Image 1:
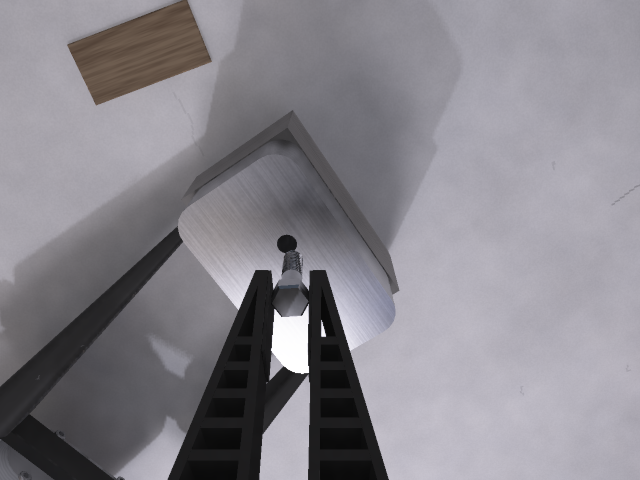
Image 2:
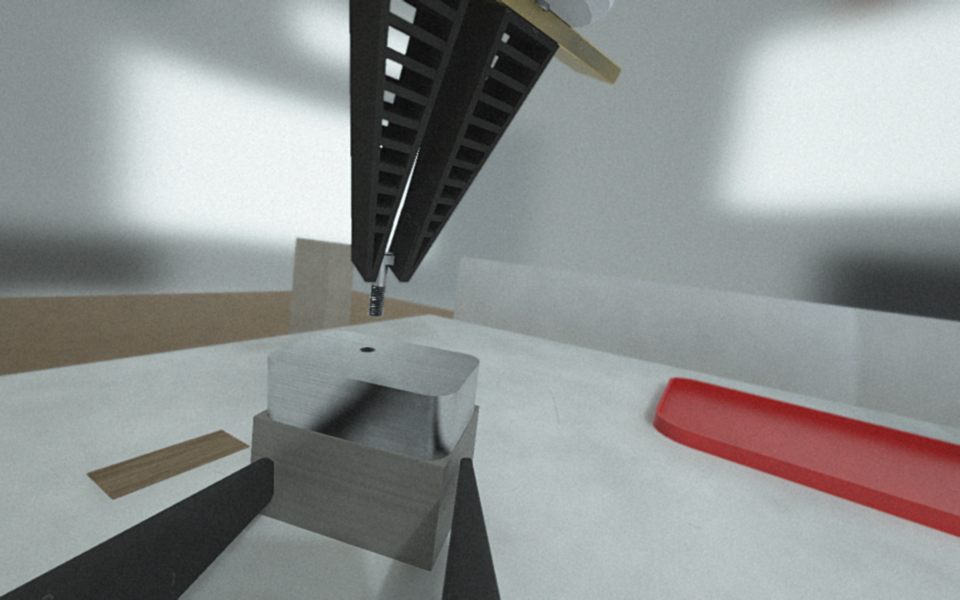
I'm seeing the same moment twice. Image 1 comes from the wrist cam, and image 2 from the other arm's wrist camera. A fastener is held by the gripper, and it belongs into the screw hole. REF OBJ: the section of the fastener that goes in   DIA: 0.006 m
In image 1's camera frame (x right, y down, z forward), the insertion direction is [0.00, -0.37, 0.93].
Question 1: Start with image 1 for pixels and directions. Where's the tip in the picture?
x=293, y=258
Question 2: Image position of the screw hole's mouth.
x=286, y=244
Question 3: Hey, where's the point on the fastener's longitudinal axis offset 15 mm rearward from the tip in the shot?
x=291, y=282
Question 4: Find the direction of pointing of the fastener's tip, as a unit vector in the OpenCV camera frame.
[-0.02, -0.41, 0.91]
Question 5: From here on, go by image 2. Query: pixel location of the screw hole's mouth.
x=367, y=349
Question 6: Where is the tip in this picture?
x=375, y=315
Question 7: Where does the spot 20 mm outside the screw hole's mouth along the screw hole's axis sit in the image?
x=370, y=301
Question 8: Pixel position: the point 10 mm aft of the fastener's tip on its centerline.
x=377, y=291
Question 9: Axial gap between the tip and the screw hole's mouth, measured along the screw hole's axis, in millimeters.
13.8 mm
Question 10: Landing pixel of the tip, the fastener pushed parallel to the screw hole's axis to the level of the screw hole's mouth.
x=373, y=348
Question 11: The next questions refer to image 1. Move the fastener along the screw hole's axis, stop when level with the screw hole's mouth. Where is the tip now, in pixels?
x=295, y=242
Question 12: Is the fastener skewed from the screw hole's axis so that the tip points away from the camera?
No
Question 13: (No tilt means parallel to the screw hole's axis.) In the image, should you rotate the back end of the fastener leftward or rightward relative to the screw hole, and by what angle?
Leftward, 1.7°
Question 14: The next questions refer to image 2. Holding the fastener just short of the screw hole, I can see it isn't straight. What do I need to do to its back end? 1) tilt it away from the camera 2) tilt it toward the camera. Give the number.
1
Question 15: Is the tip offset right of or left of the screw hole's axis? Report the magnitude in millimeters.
2.1 mm right
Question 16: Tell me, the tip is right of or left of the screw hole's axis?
Right
